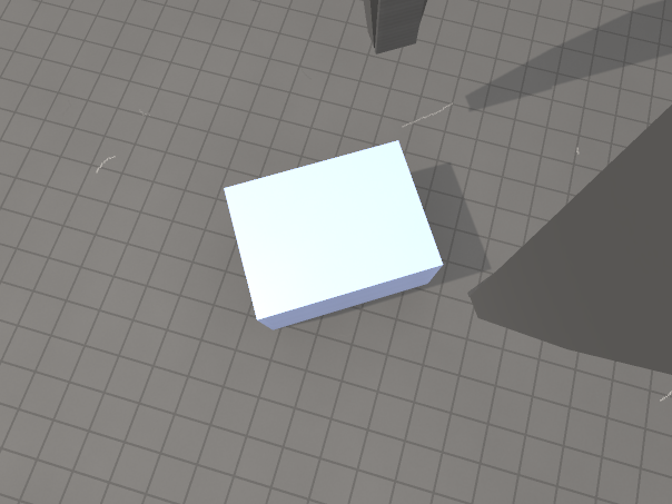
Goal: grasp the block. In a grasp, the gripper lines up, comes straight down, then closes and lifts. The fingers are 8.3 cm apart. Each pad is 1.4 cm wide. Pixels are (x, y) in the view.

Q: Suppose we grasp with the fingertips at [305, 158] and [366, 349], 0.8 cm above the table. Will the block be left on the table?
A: No
